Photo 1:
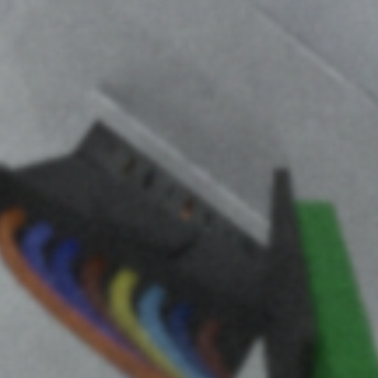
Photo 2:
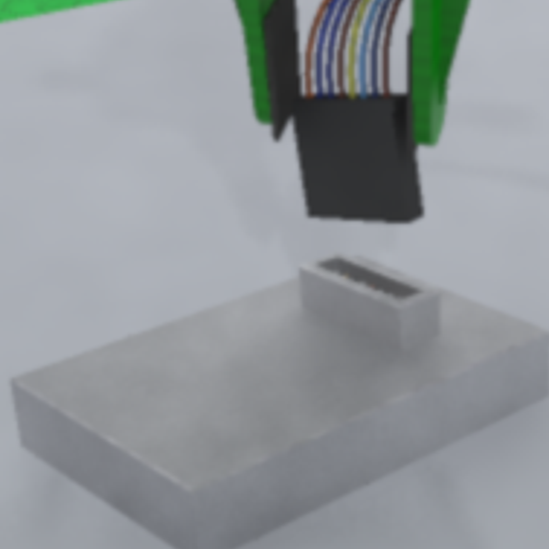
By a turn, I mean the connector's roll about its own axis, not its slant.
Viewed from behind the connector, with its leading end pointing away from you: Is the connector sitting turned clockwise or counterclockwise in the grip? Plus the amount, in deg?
Clockwise, 26°
